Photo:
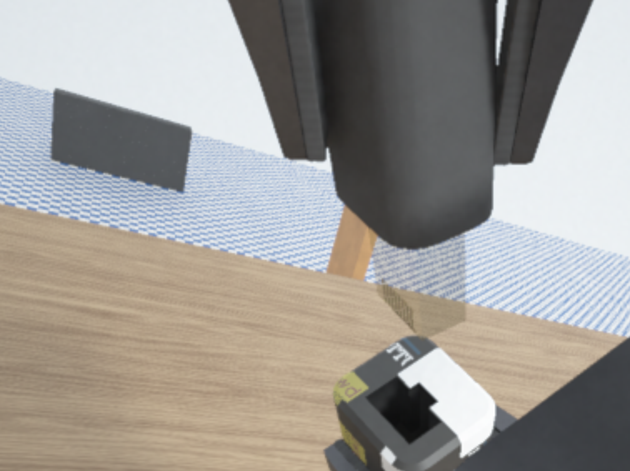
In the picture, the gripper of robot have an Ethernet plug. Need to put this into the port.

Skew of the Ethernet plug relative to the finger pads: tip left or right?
Right
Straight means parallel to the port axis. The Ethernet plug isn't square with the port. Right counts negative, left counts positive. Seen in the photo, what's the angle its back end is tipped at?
3°
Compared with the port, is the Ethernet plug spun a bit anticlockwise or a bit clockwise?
clockwise
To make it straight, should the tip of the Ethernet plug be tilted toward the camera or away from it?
The tip should be tilted 10° away from the camera.
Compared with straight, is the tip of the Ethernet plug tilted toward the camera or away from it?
The tip is tilted 10° toward the camera.
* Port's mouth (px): [403, 409]
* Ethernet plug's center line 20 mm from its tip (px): [409, 160]
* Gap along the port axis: 0.025 m
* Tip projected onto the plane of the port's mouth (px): [421, 409]
